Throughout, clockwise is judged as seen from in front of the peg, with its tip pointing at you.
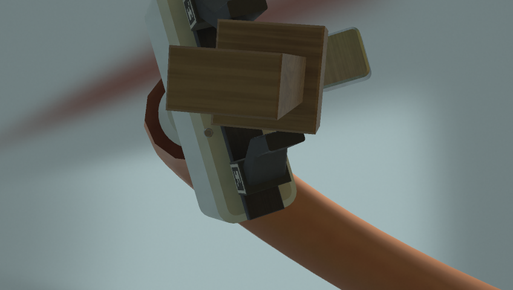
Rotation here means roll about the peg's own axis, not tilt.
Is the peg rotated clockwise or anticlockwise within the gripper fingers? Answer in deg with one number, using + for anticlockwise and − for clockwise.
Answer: -21
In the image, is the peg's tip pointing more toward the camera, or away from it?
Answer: toward
